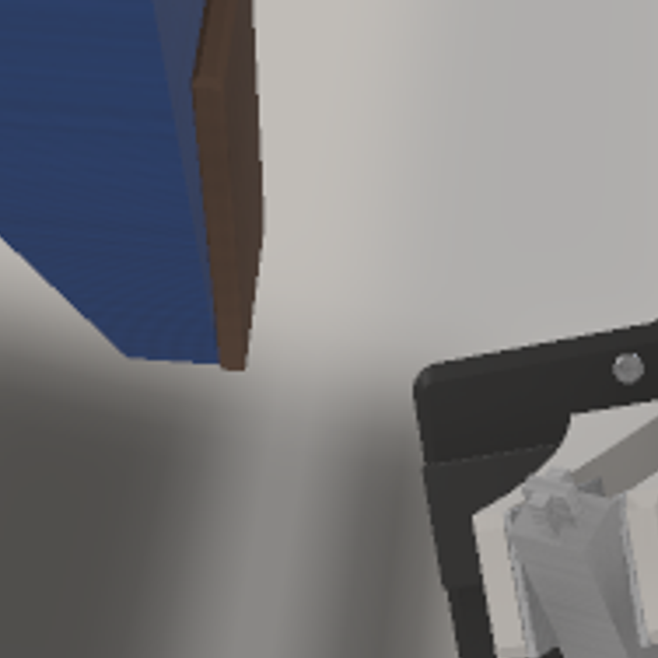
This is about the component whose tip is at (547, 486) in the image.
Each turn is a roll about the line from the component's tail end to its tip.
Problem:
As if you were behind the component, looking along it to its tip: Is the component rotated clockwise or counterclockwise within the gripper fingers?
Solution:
Counterclockwise
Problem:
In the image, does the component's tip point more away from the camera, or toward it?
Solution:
Toward
